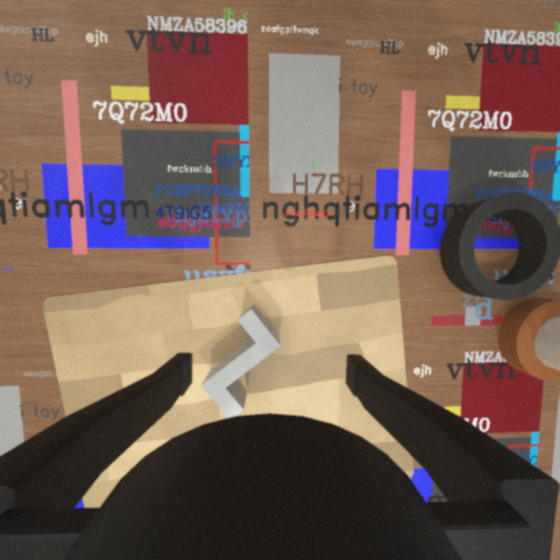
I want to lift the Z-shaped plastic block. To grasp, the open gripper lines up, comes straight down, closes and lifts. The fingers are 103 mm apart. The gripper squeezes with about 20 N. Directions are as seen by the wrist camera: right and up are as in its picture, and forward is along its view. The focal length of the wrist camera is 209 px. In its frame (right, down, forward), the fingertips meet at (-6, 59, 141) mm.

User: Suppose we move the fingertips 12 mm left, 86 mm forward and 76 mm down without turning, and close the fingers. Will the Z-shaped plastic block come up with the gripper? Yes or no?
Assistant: No
